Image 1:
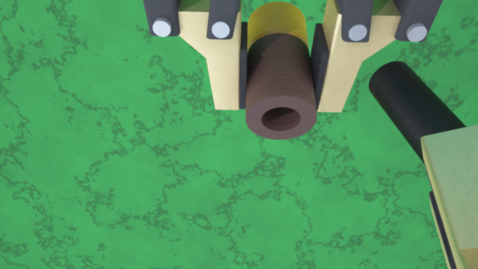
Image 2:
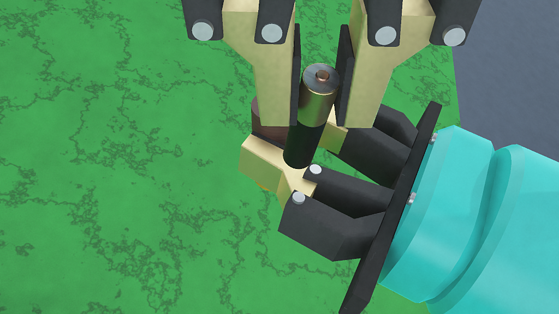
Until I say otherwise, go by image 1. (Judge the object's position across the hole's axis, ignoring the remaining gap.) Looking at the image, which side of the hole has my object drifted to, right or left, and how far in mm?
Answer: Right, 29.1 mm
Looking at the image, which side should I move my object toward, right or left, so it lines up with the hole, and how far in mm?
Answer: Left, 29.1 mm
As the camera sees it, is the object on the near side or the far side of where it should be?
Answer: the near side
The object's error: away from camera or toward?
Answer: Toward the camera.
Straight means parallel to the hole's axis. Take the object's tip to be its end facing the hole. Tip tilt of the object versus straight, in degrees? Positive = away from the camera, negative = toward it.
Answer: +8°
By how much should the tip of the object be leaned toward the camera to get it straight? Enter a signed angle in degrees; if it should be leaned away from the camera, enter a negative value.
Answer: 8°
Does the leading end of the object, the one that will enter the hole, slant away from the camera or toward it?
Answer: away
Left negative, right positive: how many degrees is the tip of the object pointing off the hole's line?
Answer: -15°
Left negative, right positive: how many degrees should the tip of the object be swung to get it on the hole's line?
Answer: 15°
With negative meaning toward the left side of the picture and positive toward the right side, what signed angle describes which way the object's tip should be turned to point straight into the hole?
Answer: +15°
